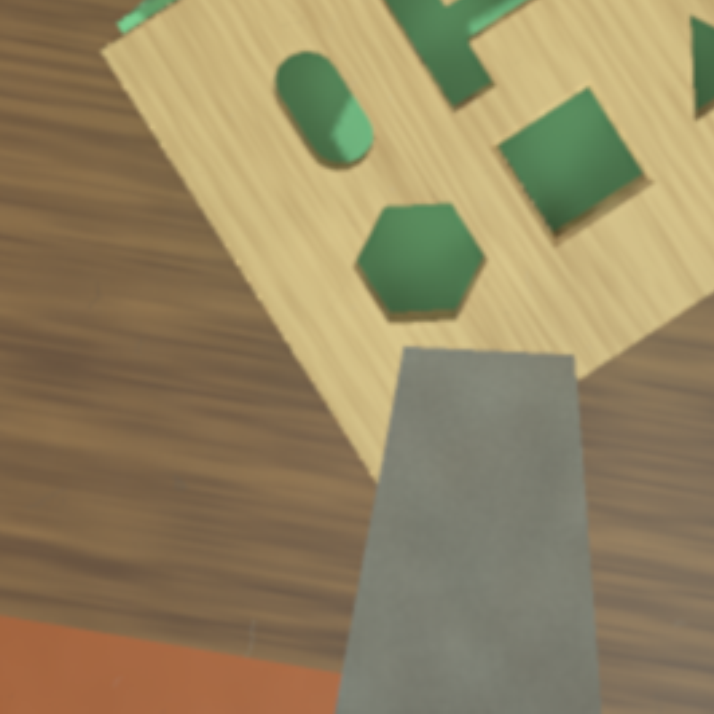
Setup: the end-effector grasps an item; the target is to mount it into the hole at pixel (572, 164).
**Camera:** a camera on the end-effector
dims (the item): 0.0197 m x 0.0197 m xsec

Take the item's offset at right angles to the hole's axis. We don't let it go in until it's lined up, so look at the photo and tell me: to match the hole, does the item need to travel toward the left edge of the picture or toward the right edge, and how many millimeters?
Toward the right edge, 20.3 mm

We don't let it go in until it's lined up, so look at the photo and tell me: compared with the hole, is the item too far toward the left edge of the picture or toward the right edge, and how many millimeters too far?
Toward the left edge, 20.3 mm

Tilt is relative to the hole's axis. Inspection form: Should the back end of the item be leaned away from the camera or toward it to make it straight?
The back end should be leaned 2° toward the camera.

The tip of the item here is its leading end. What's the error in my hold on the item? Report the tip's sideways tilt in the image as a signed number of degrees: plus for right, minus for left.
6°

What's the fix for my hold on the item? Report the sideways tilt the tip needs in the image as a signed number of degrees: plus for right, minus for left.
-6°

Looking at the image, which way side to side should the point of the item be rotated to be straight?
Left

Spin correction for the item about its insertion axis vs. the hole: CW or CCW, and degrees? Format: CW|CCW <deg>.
CCW 32

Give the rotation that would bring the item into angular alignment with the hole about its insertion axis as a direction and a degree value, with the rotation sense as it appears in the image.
anticlockwise 32 deg

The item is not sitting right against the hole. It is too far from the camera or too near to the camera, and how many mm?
Too near to the camera, by 8.9 mm.
